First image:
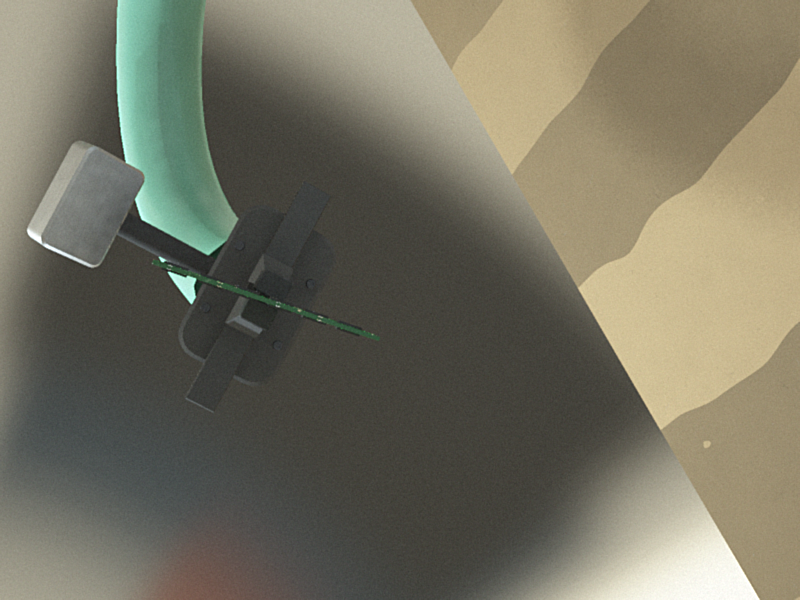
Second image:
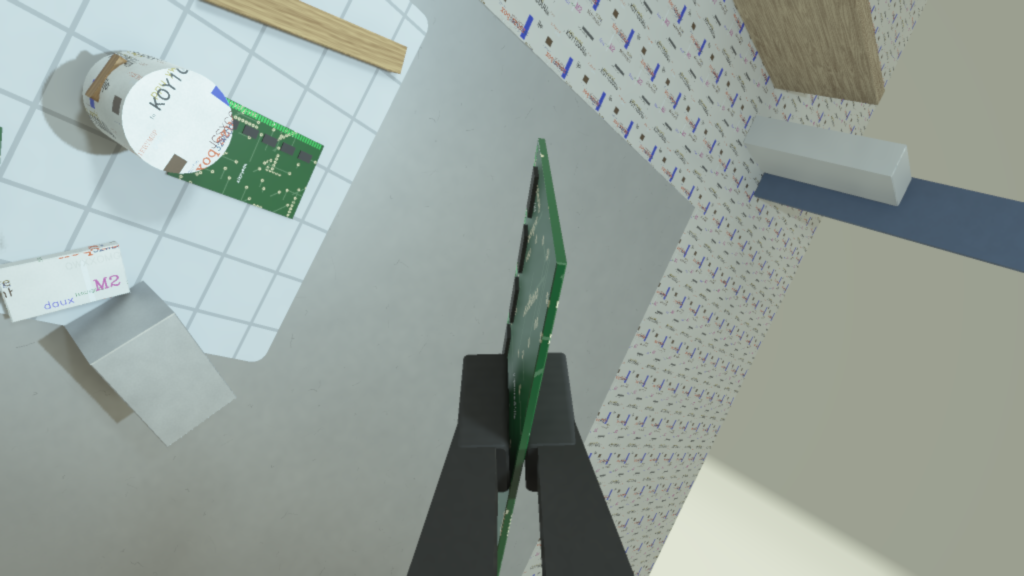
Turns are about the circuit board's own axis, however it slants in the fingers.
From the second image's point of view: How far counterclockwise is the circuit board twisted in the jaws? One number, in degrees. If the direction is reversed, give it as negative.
-9
